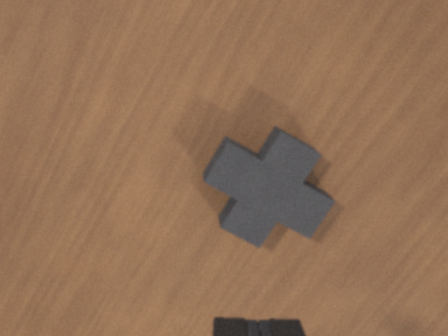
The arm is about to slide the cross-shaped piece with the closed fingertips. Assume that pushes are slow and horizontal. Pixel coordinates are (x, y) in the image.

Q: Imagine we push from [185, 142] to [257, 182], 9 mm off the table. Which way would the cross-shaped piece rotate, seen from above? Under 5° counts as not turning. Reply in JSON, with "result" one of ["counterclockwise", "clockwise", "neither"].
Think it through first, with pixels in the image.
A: In the image, it goes mostly right.
The center of mass is at [267, 187].
The push's line passes through the center of mass.
Pushing right, through the center of mass, slides it with almost no turn.
Answer: {"result": "neither"}
